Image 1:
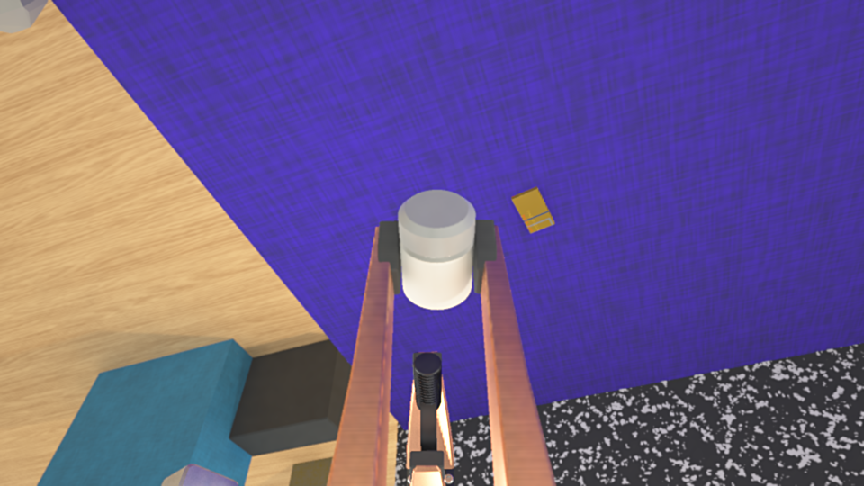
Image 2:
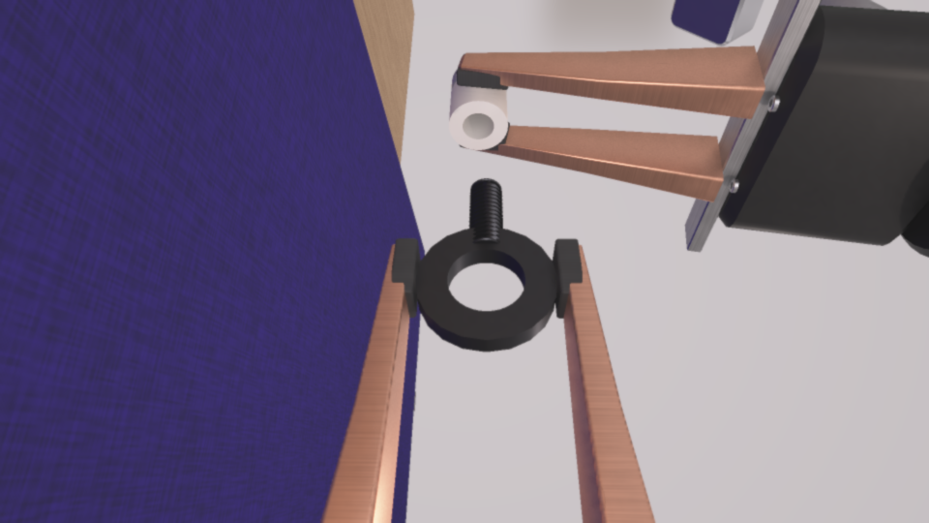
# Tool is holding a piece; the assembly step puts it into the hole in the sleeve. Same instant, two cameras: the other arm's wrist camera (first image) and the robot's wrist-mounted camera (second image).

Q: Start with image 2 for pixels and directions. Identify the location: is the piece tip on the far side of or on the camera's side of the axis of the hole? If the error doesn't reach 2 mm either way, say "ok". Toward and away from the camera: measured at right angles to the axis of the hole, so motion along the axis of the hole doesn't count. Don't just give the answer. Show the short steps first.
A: Image 2: leading end at (486, 189), hole at (478, 126)
Image 1: leading end at (427, 362), hole at (437, 283)
Let g be the gap along the axis, d the offset away from image 2's camera, and s the offset to the right in image 2
s ≈ 2.7 mm
In image 2 it looks 18.6 mm out along the axis: 0.59 g + 0.8 d - 0.01 s = 18.6
In image 1 it looks -3.5 mm across the axis (right is positive): 1.0 d + 0.01 s = -3.5
Solving: g = 36.4 mm, d = -3.5 mm
Final answer: Camera's side

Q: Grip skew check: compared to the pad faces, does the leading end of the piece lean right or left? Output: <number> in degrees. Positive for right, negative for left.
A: 0

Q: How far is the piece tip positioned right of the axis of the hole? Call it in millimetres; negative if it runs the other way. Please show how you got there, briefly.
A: Leading end at (486, 189), hole at (478, 126)
Gap along the axis ≈ 36.2 mm
Pushed straight in, it lands at (485, 118)
Its miss has a component of 7.6 px right
Scale that way ≈ 2.86 px/mm
Offset = 7.6 / 2.86 = 2.7 mm
Final answer: 2.7

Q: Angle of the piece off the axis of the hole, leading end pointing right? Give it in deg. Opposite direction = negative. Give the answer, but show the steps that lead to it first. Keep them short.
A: Leading end at (486, 189)
50 mm back along its center line: (486, 329)
If it were straight, that would be at (486, 329)
The difference has a component of 0.0 px left
At about 4.07 px/mm, that's 0.0 / 4.07 = 0.0 mm
Its back end leans asin(0.0 / 50) = 0° that way
Final answer: 0

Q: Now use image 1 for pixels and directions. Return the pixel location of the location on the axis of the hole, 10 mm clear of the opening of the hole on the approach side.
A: (437, 305)

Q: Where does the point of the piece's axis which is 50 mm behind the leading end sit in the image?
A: (429, 436)

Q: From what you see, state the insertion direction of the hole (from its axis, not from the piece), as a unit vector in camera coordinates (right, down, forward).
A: [-0.01, -0.76, -0.65]

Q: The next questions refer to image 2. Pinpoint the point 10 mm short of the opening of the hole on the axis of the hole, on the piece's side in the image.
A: (478, 144)

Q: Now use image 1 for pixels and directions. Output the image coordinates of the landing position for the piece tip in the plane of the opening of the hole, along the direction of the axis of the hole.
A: (425, 290)
